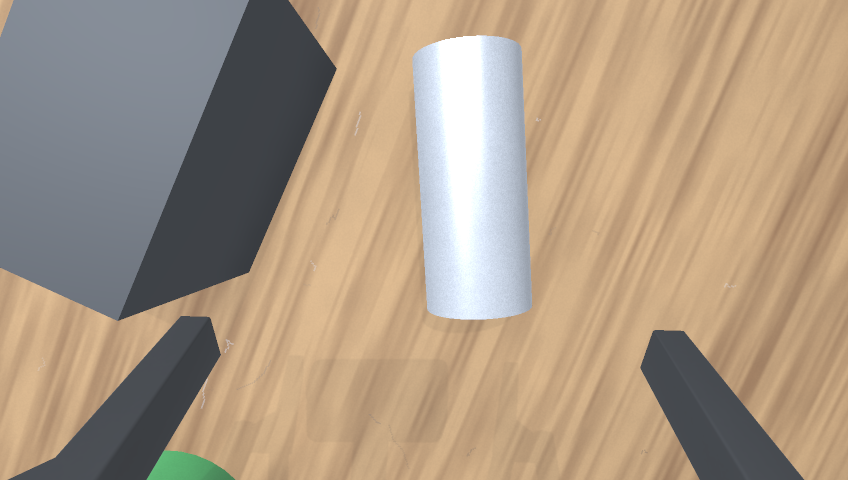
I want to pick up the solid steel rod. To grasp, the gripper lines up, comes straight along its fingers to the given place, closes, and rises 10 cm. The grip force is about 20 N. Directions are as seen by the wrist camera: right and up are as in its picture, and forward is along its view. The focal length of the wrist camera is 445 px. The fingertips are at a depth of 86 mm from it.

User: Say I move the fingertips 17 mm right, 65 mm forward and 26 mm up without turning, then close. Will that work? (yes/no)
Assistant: no

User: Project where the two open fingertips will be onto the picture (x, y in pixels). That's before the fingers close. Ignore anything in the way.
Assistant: [353, 218] and [600, 224]

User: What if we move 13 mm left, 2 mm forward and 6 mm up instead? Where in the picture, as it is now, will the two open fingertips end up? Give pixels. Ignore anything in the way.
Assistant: [158, 306] and [576, 318]

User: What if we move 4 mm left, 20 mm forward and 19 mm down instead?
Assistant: [236, 400] and [586, 411]

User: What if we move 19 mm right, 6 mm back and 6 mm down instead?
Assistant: [303, 378] and [769, 393]

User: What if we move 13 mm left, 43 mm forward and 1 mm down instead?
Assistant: [241, 309] and [527, 317]

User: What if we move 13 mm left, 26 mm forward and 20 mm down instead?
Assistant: [211, 392] and [542, 403]

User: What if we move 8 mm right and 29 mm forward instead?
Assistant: [300, 312] and [621, 321]

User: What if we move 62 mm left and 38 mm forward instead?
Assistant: [57, 307] and [353, 316]

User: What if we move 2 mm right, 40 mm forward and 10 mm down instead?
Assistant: [288, 342] and [582, 351]
